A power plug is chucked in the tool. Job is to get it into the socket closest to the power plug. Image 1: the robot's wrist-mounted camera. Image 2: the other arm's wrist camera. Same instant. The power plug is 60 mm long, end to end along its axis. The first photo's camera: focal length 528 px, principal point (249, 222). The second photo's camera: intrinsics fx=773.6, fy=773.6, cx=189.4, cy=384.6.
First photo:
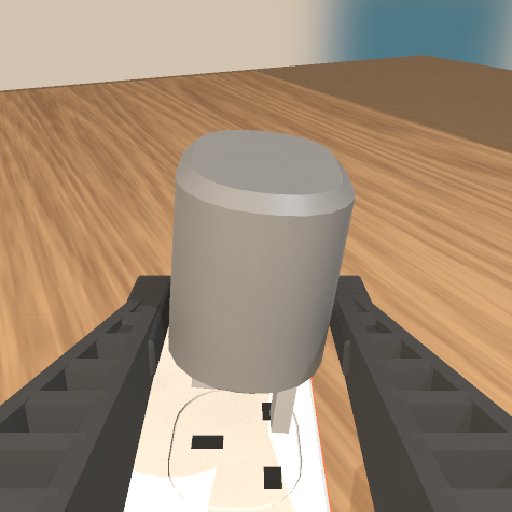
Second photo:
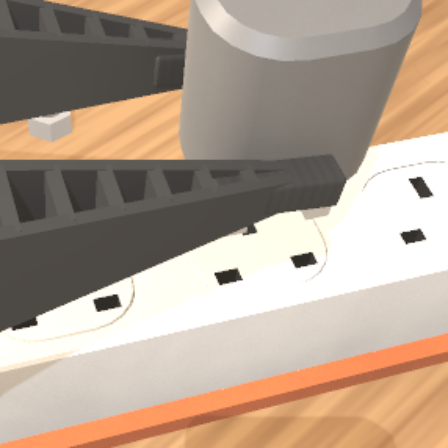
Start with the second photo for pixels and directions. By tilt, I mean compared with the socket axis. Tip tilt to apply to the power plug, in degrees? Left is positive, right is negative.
-3°
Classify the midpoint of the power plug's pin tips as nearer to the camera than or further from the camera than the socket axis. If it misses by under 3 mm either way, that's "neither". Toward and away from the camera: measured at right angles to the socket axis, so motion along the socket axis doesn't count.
neither
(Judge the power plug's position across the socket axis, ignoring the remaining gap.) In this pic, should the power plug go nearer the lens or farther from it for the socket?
Farther
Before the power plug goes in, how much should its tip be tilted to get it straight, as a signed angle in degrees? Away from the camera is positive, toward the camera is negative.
-5°
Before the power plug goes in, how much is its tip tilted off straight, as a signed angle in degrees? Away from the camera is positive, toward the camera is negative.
+5°
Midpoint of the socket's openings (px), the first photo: (235, 441)
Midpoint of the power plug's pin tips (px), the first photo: (238, 386)
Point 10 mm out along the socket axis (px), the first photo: (235, 414)
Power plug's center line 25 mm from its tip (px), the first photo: (248, 302)
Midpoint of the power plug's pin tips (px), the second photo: (260, 191)
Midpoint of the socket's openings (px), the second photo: (254, 242)
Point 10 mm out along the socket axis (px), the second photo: (259, 217)
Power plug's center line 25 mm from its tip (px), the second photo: (277, 118)
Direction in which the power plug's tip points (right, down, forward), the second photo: [-0.08, 0.44, 0.90]
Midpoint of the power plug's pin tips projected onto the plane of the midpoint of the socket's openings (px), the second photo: (251, 246)
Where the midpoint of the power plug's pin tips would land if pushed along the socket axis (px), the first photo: (239, 446)
